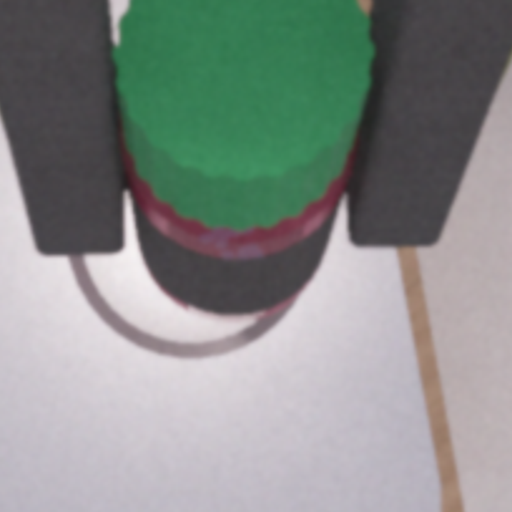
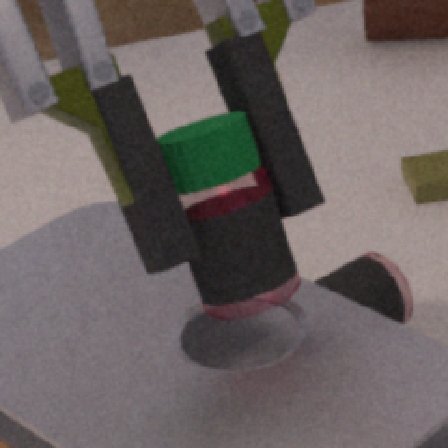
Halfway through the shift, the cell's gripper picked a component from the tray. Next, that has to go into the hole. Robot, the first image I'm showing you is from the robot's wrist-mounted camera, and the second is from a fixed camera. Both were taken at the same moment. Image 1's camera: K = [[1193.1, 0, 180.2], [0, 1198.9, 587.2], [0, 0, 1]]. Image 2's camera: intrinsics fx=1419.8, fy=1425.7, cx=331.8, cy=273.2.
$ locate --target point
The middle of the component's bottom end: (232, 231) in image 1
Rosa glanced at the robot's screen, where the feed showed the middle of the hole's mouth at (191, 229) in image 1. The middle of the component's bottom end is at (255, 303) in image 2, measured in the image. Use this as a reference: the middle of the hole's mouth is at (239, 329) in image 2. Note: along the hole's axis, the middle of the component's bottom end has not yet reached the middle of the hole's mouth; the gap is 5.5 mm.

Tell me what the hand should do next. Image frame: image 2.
Swing the component's tail end 10° right and 19° to the near side, pivoting on its leading end. Move the component 0.44 cm left and 0.20 cm to the near side. Then push it straight in.
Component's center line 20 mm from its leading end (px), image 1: (236, 163)
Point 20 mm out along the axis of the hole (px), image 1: (192, 235)
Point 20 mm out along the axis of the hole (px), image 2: (229, 258)
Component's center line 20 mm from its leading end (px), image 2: (229, 223)
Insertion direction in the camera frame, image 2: [0.07, 0.82, 0.57]
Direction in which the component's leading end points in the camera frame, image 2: [0.29, 0.92, 0.27]
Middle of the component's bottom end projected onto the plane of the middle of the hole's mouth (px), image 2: (257, 322)
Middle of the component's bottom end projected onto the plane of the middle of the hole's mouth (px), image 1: (230, 230)
